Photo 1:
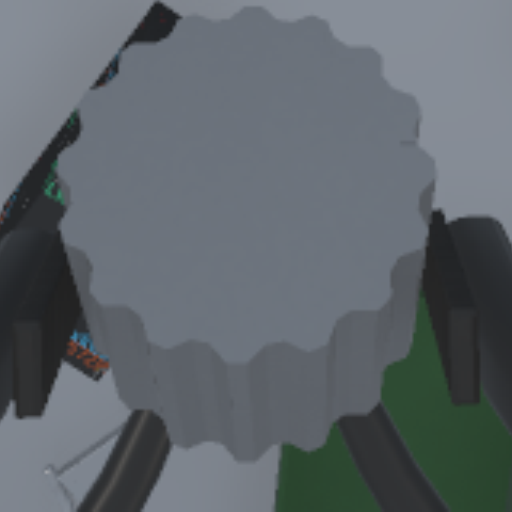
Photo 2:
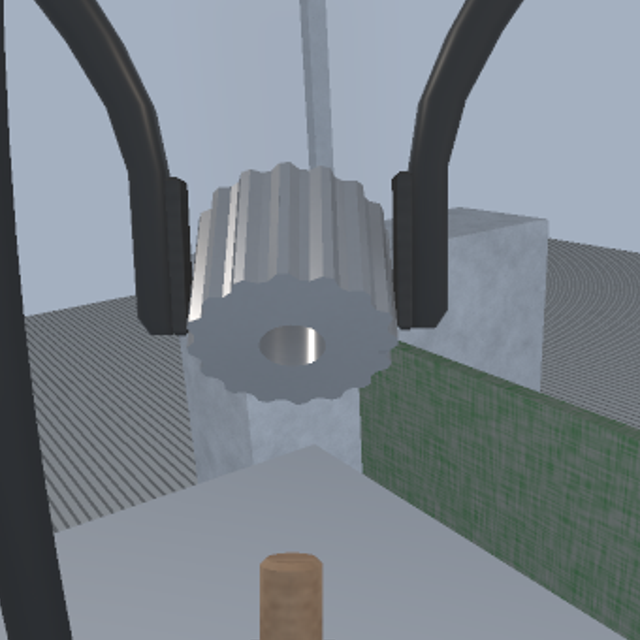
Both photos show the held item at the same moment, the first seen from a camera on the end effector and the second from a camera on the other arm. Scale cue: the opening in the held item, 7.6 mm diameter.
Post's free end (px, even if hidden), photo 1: [252, 203]
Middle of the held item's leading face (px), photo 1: [253, 281]
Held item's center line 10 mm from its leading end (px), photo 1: [249, 218]
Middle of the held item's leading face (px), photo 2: [292, 346]
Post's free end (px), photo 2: [291, 557]
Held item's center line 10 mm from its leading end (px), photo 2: [293, 281]
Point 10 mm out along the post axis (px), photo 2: [291, 471]
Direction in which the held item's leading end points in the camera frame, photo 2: [0.01, 0.82, -0.58]
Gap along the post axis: 24.4 mm
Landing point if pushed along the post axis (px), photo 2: [292, 561]
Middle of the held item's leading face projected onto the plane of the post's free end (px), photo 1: [254, 227]

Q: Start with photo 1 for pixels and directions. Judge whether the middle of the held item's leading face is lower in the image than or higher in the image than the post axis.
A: Lower

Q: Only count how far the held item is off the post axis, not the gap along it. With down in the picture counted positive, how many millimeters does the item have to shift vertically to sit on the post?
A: -2.1 mm

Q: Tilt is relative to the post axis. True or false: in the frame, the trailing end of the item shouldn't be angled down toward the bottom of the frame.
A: False

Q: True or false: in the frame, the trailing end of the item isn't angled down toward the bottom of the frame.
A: True

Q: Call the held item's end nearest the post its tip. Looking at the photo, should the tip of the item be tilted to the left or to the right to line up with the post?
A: To the left.

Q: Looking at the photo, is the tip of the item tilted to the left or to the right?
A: To the right.
